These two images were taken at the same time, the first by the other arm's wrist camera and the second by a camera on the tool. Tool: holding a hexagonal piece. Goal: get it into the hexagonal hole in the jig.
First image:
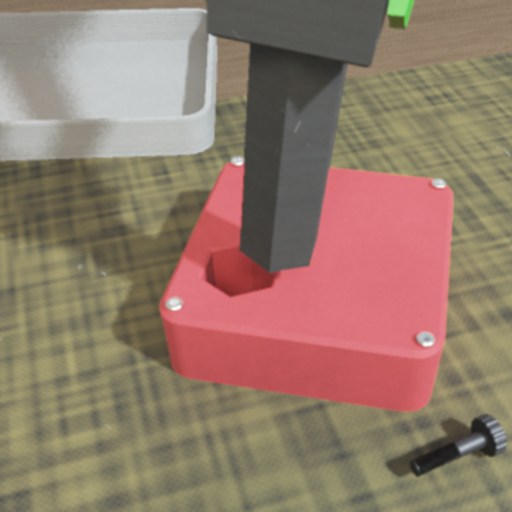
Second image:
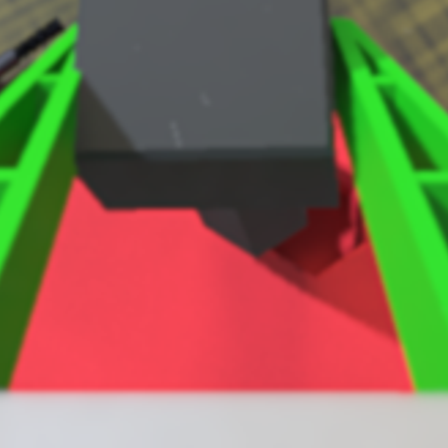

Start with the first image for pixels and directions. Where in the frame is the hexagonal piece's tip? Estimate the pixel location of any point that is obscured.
(278, 245)

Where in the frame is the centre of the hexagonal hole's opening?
(240, 267)

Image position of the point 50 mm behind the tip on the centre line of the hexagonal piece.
(296, 89)

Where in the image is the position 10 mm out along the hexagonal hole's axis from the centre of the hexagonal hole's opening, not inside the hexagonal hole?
(238, 242)

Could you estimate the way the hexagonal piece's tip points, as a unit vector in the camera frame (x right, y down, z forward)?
[-0.10, 0.63, 0.77]

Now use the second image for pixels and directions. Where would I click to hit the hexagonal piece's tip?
(254, 193)

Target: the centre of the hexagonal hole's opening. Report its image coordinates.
(311, 209)

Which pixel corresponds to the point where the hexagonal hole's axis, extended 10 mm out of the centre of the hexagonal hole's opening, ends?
(315, 200)

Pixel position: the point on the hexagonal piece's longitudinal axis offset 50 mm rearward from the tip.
(232, 123)

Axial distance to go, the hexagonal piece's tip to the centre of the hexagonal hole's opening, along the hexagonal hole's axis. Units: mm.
11.9 mm

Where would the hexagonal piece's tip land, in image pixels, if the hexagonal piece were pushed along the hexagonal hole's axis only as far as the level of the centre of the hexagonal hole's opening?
(253, 205)

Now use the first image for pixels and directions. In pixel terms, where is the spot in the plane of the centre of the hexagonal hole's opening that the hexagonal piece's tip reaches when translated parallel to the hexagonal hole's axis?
(279, 274)

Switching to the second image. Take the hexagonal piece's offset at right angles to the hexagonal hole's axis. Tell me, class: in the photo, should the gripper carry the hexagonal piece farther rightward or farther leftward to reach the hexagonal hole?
It should carry it farther rightward.

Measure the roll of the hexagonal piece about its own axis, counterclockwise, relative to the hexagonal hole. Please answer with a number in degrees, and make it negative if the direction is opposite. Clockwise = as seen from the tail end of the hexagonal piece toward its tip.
-1

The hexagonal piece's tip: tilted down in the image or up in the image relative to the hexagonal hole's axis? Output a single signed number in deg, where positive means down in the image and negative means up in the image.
1

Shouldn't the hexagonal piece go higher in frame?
No

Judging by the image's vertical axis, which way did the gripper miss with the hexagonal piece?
Up
